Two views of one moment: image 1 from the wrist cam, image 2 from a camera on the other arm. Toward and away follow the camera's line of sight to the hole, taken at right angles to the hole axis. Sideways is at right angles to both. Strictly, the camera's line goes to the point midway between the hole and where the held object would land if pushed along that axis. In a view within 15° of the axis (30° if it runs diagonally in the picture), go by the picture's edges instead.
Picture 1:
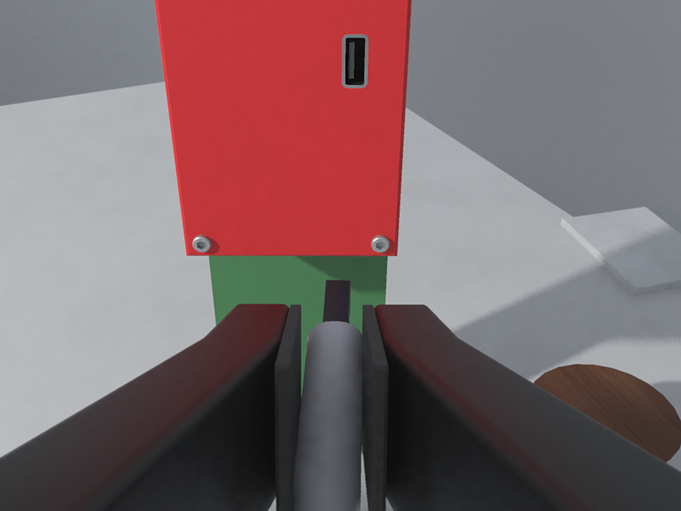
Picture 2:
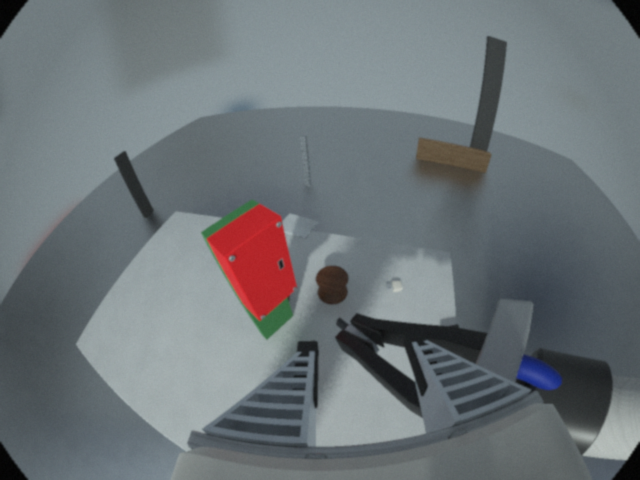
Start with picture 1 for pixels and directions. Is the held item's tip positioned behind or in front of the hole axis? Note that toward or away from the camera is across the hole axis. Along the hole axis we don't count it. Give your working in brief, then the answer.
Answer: Picture 1: leading end at (338, 304), hole at (355, 61)
Picture 2: leading end at (337, 320), hole at (281, 264)
Let g be the gap along the axis, d the offset away from picture 1's camera, and s the offset to the right in picture 1
s ≈ -5.6 mm
In picture 1 it looks 42.8 mm out along the axis: 0.31 g + 0.95 d + 0.04 s = 42.8
In picture 2 it looks 75.3 mm out along the axis: 0.82 g + 0.54 d + 0.21 s = 75.3
Solving: g = 80.8 mm, d = 18.9 mm
Answer: Behind

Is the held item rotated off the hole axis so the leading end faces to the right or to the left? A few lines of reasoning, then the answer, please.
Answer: Leading end at (338, 304)
30 mm back along its center line: (330, 434)
If it were straight, that would be at (339, 423)
The difference has a component of 9.0 px to the left
At about 6.64 px/mm, that's 9.0 / 6.64 = 1.4 mm
Its tail end leans asin(1.4 / 30) = 3° that way, so its leading end points to the right
Answer: Right

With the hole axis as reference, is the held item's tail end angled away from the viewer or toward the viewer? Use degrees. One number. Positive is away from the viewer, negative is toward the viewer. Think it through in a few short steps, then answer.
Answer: If it were straight, the held item would be seen about 36° from end-on
It's seen about 41° from end-on
Its tail end leans 41 - 36 = 5° away from the viewer, so its leading end points toward the viewer
Answer: 5
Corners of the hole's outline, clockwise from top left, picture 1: (345, 37), (365, 37), (364, 85), (345, 84)
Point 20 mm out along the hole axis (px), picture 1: (357, 88)
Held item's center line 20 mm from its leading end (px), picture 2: (353, 334)
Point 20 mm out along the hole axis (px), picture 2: (294, 274)
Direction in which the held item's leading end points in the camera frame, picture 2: [-0.72, -0.52, 0.47]
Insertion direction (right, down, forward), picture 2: [-0.74, -0.44, 0.51]
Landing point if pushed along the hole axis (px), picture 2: (281, 277)
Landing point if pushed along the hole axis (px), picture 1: (336, 130)
